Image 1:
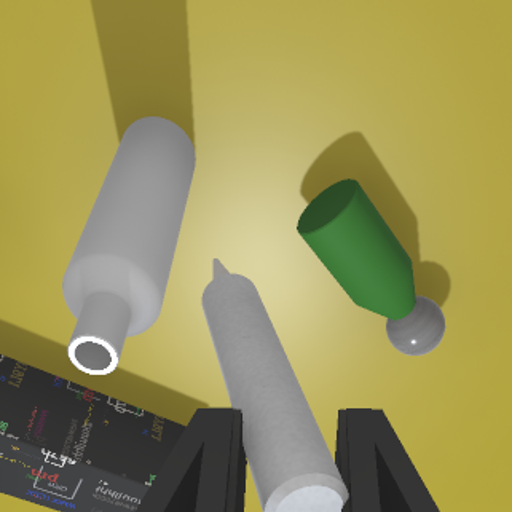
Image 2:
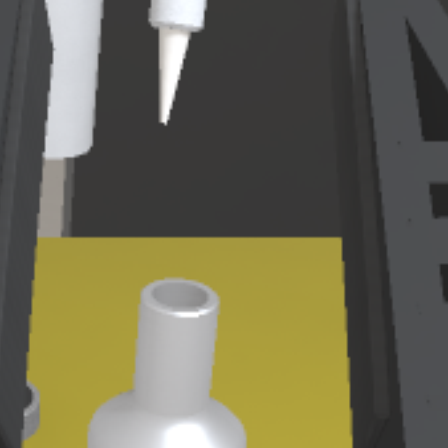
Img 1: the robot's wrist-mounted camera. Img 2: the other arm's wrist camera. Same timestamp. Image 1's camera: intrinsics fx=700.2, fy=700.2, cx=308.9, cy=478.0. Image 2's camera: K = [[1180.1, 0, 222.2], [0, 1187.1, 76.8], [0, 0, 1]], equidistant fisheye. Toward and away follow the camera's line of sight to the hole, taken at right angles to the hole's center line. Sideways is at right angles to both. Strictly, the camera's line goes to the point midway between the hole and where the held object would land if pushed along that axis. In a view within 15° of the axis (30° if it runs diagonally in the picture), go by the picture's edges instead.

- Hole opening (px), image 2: (180, 295)
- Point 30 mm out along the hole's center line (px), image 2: (197, 111)
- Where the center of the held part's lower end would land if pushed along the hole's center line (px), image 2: (158, 182)
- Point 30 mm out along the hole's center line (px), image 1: (64, 442)
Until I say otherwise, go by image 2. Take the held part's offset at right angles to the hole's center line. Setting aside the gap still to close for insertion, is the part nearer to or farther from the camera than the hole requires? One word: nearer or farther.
farther
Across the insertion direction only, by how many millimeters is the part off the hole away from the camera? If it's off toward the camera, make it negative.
+47.0 mm
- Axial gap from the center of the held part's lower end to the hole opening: 12.0 mm
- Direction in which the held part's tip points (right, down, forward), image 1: [-0.24, -0.61, 0.75]
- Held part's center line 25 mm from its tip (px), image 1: (236, 316)
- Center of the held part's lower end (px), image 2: (163, 123)
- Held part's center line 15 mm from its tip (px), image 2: (173, 44)
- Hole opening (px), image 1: (93, 356)
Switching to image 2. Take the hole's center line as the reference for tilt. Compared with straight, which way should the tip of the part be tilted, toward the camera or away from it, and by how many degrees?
Away from the camera, 15.8°
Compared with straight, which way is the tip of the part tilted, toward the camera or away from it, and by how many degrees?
Toward the camera, 15.8°
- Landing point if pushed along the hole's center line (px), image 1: (220, 230)
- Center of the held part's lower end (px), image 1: (215, 261)
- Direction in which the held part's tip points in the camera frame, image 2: [-0.12, 0.99, 0.00]
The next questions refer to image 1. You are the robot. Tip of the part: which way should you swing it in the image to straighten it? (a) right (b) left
a
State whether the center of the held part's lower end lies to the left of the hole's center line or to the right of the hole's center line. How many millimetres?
20.0 mm right
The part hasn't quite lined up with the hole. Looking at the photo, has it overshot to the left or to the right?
It has overshot to the right.
